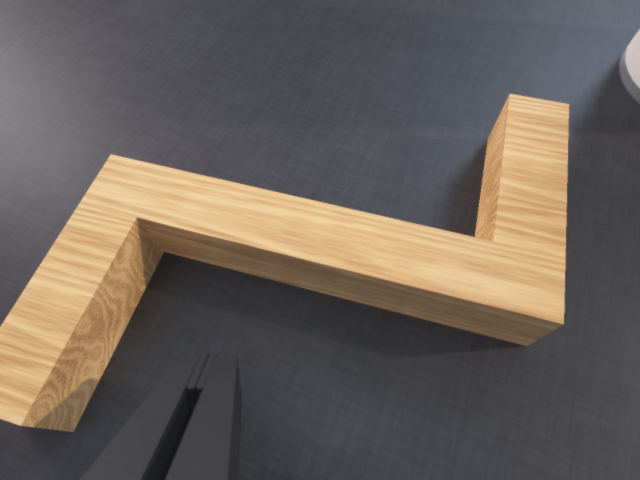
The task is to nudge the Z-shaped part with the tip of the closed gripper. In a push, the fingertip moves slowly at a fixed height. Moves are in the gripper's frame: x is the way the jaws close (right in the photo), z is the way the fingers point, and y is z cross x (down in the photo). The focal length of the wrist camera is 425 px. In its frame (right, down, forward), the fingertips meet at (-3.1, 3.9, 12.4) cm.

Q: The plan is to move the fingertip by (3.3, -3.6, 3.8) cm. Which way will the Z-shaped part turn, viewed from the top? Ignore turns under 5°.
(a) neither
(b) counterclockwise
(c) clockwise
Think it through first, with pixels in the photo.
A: The push goes from (213, 374) to (324, 217).
In the photo, it goes mostly up.
The center of mass is at (312, 247). Projected to the push's height, it's at (311, 240).
The push's line passes through the center of mass.
Pushing up, through the center of mass, slides it with almost no turn.
Answer: a

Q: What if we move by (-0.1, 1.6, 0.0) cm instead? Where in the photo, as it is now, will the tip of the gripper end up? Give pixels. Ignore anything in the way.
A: (215, 419)

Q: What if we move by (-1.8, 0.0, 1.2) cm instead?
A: (164, 351)
